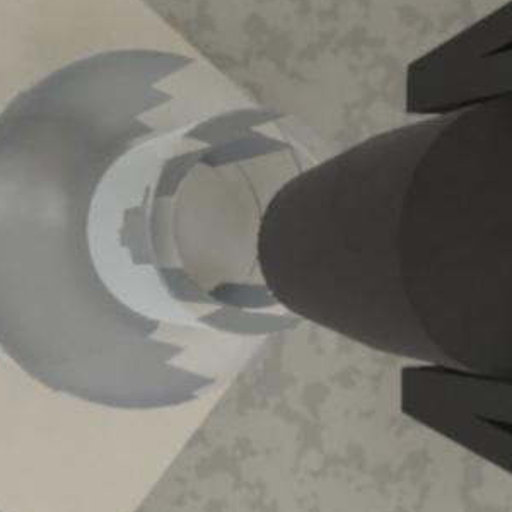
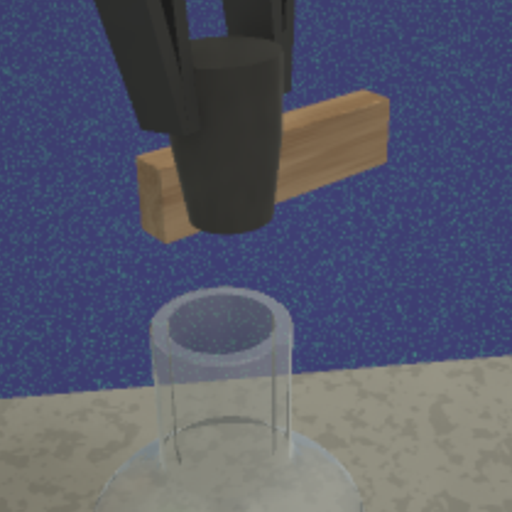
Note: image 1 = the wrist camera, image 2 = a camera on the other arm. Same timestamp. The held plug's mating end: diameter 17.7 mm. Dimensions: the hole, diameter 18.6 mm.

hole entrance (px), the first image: x=255, y=223
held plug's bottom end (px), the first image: x=327, y=245
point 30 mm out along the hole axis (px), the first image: x=393, y=211
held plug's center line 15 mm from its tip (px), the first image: x=420, y=242
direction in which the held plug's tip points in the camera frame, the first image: [-0.26, -0.10, 0.96]
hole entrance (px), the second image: x=221, y=322
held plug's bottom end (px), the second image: x=231, y=215
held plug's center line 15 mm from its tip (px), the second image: x=225, y=128
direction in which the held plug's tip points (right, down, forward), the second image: [0.03, 0.90, 0.44]
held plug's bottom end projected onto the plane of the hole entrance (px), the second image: x=234, y=317
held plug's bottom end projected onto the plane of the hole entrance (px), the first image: x=248, y=247
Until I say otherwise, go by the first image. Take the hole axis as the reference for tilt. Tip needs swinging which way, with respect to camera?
Away from the camera.
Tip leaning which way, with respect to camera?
Toward the camera.
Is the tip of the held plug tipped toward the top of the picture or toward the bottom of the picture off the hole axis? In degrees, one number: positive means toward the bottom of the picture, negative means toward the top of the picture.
0
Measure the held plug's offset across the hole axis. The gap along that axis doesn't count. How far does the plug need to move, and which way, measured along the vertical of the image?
2.5 mm toward the top
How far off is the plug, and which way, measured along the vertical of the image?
2.5 mm toward the bottom
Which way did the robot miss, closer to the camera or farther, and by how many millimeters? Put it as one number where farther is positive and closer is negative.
-0.9 mm
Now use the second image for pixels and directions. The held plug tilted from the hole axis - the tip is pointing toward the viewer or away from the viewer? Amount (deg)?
toward, 2°
